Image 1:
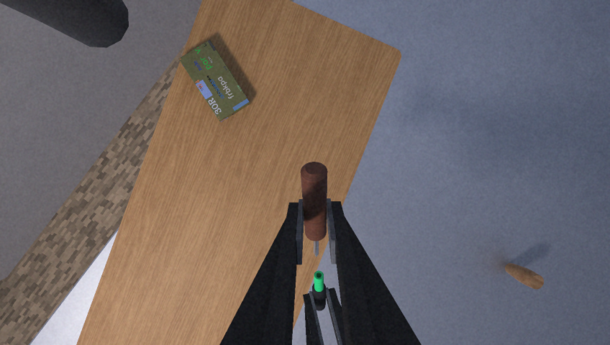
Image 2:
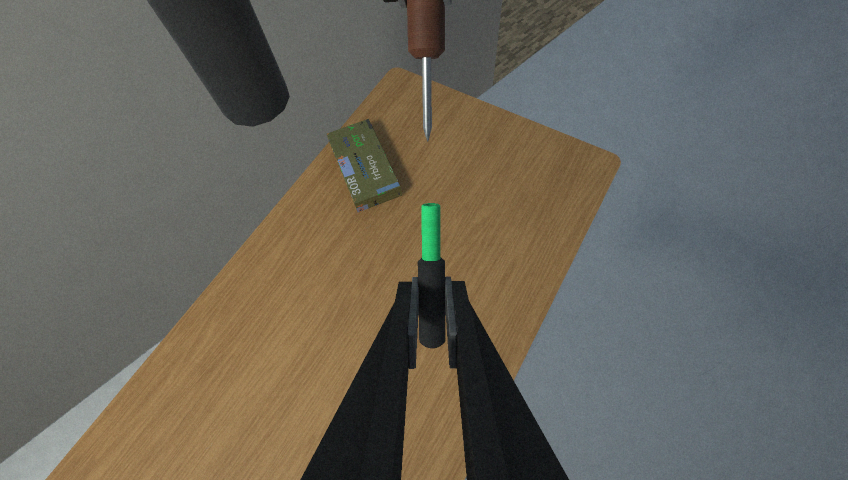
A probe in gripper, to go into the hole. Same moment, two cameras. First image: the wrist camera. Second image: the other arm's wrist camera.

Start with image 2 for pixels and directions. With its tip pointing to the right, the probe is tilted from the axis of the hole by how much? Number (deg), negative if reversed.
0
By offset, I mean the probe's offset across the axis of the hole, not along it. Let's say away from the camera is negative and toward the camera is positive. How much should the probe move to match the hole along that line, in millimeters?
+2.2 mm
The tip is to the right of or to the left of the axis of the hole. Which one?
left
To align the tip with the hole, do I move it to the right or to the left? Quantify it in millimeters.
0.7 mm right
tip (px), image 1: (316, 256)
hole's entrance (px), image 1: (318, 275)
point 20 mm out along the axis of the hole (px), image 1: (318, 259)
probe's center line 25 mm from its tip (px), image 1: (315, 233)
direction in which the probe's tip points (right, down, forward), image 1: [0.04, 0.67, 0.74]
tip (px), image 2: (427, 141)
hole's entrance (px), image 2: (430, 204)
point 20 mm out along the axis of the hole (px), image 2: (430, 140)
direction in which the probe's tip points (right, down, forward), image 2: [0.02, 0.96, 0.27]
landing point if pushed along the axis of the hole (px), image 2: (428, 203)
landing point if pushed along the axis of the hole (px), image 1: (316, 272)
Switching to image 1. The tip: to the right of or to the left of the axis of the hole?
left
